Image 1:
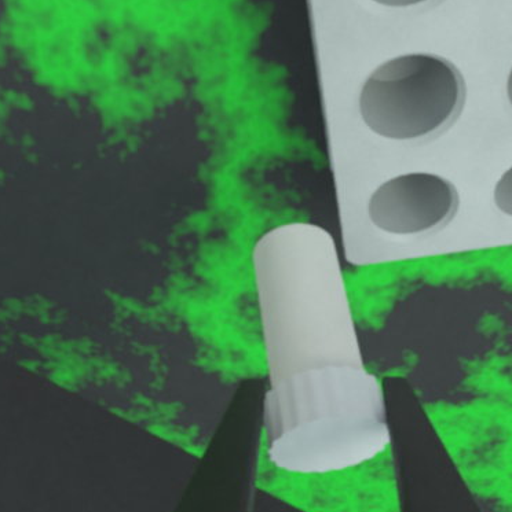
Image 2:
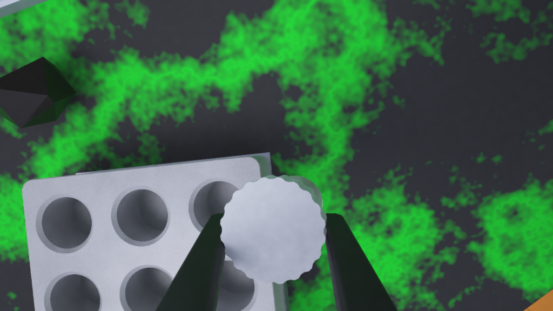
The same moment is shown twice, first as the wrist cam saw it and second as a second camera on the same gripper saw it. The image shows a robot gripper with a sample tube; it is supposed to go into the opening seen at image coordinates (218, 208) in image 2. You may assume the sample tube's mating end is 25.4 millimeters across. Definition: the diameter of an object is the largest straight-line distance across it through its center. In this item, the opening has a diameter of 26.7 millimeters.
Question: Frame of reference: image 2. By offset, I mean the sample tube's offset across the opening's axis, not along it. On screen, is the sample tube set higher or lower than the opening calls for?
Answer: higher

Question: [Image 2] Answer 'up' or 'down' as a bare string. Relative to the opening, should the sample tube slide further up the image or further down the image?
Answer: down

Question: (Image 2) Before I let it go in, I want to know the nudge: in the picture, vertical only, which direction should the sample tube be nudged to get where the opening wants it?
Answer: Down

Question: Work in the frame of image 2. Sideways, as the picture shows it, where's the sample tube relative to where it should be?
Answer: Too far right

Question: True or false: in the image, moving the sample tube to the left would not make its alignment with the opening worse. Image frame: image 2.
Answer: True

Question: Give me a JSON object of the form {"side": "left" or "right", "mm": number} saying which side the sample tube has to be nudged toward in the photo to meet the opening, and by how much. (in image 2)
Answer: {"side": "left", "mm": 38.1}

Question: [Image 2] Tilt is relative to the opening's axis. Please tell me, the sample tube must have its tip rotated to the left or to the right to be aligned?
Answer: To the left.

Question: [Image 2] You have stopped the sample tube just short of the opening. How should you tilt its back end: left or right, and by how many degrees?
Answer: Right, 5°

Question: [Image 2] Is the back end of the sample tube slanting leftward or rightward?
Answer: It slants leftward.
